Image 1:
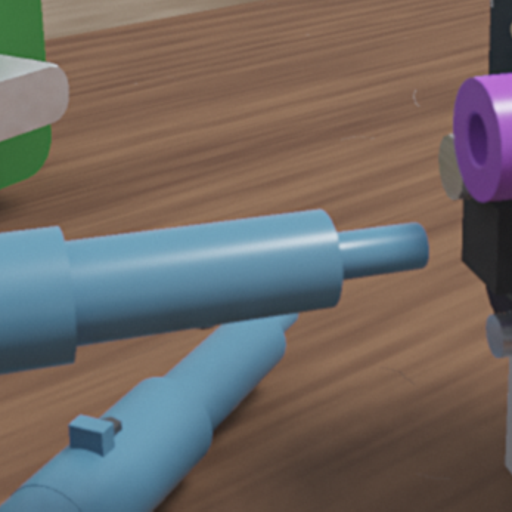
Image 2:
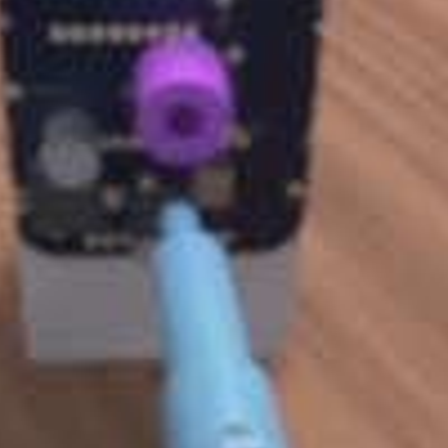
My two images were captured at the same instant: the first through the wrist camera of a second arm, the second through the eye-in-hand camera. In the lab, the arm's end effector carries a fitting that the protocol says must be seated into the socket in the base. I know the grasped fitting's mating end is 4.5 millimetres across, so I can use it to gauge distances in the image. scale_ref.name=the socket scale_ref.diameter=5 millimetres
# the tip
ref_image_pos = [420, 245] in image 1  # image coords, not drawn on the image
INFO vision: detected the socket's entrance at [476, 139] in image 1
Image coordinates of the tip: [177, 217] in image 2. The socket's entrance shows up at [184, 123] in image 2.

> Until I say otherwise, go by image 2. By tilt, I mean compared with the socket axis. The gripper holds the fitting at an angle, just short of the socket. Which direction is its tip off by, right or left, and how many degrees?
Left, 4 degrees

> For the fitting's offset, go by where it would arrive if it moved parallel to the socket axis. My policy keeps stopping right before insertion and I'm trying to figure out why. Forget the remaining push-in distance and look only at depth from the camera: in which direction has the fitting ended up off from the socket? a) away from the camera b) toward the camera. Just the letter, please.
a

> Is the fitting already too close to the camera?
No

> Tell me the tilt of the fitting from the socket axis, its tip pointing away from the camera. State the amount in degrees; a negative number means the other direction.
0

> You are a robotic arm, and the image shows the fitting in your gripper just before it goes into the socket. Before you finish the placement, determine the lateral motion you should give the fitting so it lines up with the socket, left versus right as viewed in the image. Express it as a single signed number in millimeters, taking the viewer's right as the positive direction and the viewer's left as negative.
+2.0 mm
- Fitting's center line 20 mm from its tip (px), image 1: [220, 273]
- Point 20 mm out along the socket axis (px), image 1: [270, 160]
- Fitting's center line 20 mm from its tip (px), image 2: [197, 315]
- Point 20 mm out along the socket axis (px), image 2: [194, 217]
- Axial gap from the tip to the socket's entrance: 5.1 mm
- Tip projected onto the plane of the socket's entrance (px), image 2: [175, 194]
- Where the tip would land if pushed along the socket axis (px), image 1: [469, 239]

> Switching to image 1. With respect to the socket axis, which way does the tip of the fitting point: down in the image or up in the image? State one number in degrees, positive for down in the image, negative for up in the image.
-1

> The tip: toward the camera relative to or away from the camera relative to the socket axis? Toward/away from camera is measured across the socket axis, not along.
Away

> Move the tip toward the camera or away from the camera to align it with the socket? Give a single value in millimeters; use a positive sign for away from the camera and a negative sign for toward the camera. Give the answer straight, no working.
-4.8
